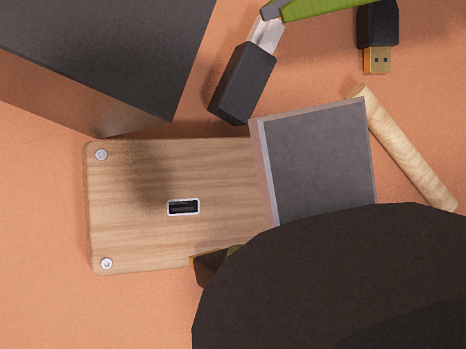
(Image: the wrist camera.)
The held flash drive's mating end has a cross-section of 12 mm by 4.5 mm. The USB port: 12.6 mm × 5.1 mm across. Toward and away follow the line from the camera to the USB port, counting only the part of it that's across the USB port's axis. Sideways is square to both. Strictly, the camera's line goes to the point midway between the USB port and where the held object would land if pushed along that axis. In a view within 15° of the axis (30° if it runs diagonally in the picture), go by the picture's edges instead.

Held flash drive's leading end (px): (204, 257)
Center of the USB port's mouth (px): (183, 207)
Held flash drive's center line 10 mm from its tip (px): (215, 264)
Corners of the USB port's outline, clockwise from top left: (168, 201), (197, 199), (197, 212), (169, 214)
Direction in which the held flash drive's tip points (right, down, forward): [-0.27, -0.11, 0.96]
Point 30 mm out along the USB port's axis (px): (212, 215)
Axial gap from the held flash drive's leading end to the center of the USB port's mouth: 28 mm
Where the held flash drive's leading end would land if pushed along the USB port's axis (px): (179, 244)
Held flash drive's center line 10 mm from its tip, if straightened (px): (216, 264)
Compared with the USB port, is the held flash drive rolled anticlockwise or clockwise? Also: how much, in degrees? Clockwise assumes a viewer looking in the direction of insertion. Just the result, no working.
10.1 degrees anticlockwise
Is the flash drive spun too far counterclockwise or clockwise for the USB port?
Counterclockwise
